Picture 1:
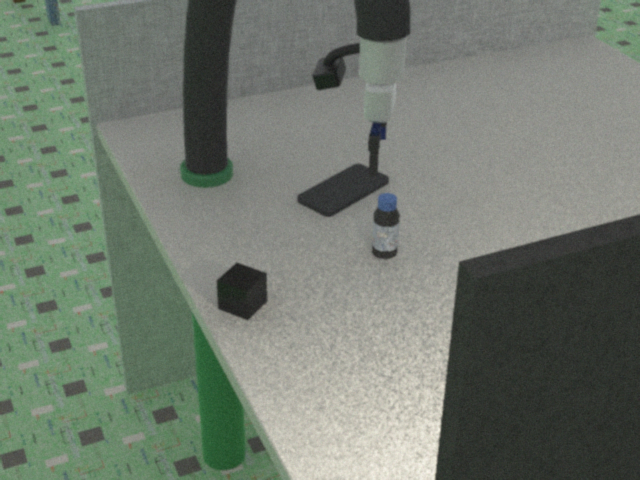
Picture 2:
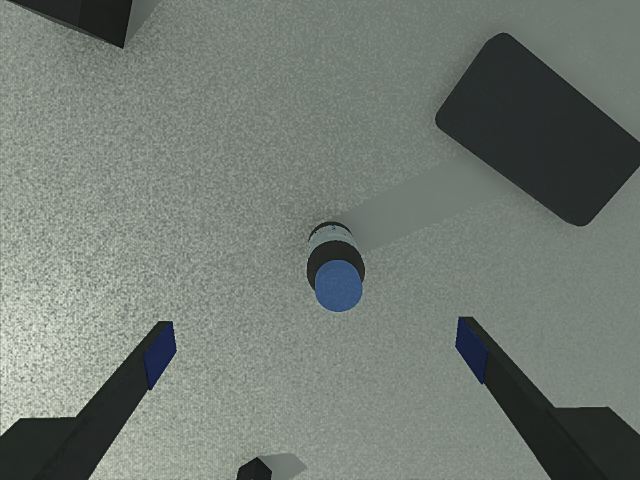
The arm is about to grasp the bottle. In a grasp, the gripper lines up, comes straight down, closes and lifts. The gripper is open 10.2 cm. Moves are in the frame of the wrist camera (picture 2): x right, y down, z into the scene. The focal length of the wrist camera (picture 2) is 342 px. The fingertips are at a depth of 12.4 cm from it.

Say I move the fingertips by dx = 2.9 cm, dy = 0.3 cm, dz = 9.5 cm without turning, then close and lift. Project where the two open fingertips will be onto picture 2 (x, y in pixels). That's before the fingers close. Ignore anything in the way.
(284, 299) and (443, 297)

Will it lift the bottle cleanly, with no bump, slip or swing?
No

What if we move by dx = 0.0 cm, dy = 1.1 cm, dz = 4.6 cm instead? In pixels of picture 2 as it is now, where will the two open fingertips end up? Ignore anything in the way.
(214, 331) and (419, 328)

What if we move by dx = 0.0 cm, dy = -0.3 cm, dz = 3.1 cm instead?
(204, 310) and (429, 306)

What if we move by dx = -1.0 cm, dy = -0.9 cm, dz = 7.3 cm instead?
(211, 284) and (388, 282)

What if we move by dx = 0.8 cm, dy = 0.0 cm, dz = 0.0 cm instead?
(197, 336) and (479, 331)
